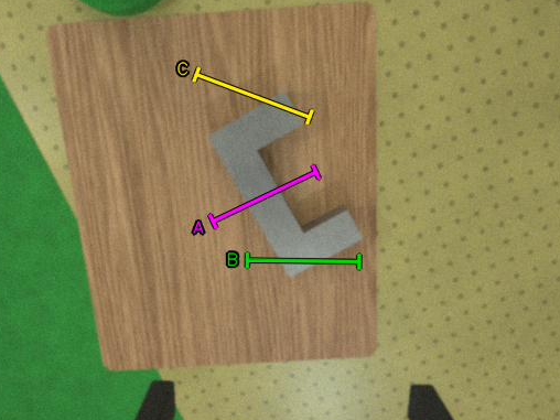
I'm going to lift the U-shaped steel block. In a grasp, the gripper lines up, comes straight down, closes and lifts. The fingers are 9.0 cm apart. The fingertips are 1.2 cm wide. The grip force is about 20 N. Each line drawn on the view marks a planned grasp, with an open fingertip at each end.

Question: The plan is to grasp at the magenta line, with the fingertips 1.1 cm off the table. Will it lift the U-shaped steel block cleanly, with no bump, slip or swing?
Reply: Yes
